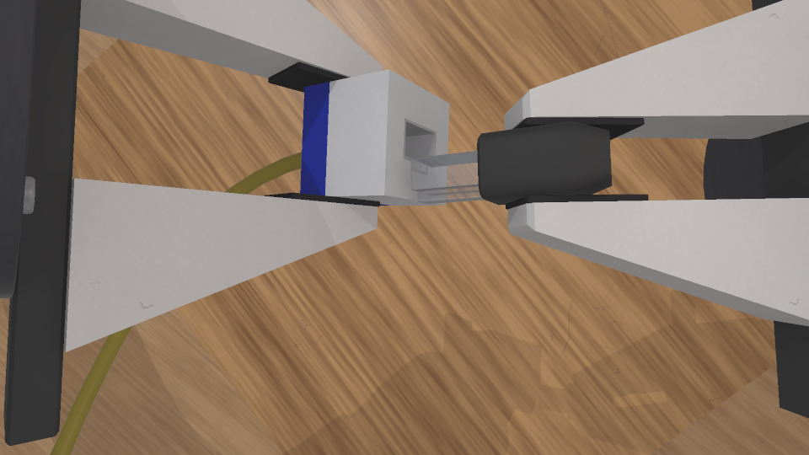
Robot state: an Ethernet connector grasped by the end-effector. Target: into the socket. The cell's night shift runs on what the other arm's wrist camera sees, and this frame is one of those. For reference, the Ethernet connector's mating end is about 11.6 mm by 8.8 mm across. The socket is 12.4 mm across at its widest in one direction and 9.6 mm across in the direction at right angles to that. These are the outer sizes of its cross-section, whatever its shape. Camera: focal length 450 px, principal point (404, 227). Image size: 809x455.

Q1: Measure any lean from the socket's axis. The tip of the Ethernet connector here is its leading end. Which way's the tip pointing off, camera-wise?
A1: Toward the camera.
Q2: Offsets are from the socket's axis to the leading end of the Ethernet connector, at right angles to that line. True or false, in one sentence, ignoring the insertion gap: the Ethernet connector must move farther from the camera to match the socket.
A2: True, it must move farther from the camera.
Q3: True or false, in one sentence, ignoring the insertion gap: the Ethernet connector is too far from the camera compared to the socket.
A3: False, it is not too far from the camera.
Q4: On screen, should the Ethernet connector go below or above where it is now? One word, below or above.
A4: above
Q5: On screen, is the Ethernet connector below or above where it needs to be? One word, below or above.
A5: below
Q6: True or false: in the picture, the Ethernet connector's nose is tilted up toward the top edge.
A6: False
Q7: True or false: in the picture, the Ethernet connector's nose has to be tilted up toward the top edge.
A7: True
